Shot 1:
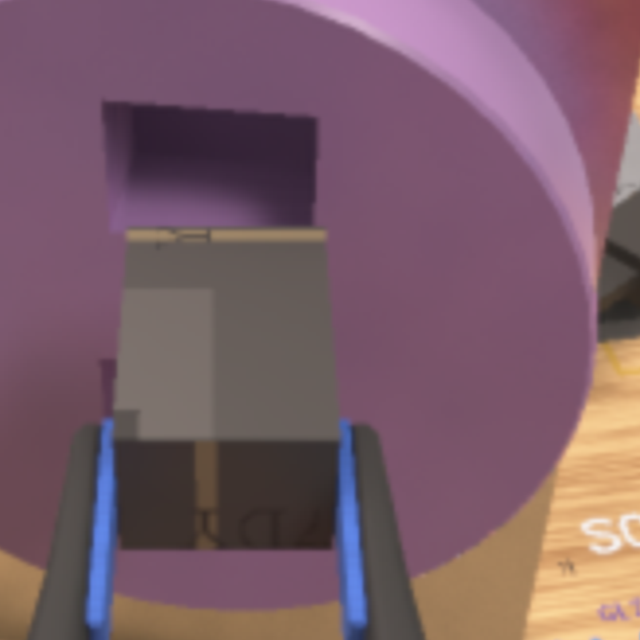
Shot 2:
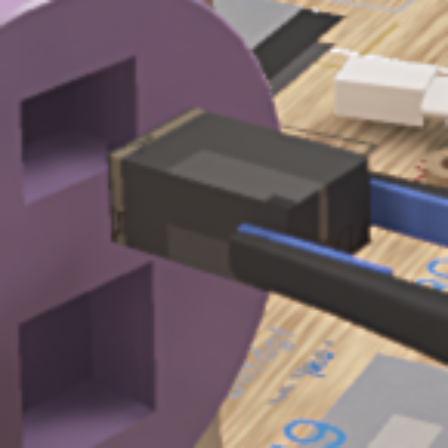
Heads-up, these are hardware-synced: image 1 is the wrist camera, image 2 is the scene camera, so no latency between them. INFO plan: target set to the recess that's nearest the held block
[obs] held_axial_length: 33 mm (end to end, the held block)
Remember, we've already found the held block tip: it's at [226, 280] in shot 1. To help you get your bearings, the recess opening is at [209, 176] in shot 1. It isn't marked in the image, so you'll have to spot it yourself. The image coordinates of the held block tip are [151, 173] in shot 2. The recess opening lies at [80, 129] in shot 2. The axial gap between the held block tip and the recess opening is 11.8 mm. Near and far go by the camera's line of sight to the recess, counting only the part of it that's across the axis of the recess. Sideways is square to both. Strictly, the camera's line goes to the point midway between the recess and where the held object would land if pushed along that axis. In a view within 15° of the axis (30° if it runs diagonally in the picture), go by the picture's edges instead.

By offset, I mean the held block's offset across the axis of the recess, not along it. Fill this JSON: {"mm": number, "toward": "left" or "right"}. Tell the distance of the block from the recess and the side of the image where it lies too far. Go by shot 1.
{"mm": 4.3, "toward": "right"}
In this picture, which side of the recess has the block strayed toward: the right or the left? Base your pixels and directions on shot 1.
It has strayed toward the right.
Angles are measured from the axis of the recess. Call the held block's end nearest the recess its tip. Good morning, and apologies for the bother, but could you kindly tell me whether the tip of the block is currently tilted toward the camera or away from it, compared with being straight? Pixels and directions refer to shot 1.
Away
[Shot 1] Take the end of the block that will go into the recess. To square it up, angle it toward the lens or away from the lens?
Toward the lens
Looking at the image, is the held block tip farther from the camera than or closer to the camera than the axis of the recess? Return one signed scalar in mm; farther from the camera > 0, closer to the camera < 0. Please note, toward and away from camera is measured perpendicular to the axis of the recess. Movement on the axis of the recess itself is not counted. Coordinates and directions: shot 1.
3.8
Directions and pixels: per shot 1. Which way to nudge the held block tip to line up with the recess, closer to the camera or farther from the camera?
closer
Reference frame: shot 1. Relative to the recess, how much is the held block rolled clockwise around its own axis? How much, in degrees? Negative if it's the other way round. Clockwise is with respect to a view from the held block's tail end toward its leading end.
0
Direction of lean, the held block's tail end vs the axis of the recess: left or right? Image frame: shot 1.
right
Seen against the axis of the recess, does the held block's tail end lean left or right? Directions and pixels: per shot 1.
right
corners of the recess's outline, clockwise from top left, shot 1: [100, 100], [318, 116], [313, 248], [109, 231]
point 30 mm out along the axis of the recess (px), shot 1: [163, 358]
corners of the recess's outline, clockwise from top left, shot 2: [19, 101], [135, 55], [138, 155], [24, 205]
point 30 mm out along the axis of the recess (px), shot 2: [220, 191]
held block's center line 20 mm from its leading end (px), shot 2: [259, 205]
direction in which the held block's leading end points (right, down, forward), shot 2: [-0.80, -0.14, 0.58]
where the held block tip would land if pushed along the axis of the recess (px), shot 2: [99, 149]
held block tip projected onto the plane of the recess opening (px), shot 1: [241, 213]
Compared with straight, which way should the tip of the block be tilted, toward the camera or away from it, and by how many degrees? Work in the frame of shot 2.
Away from the camera, 5°
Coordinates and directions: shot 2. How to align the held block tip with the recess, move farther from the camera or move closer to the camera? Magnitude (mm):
5.5 mm closer
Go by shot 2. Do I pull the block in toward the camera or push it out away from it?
Pull it in toward the camera, 5.5 mm.
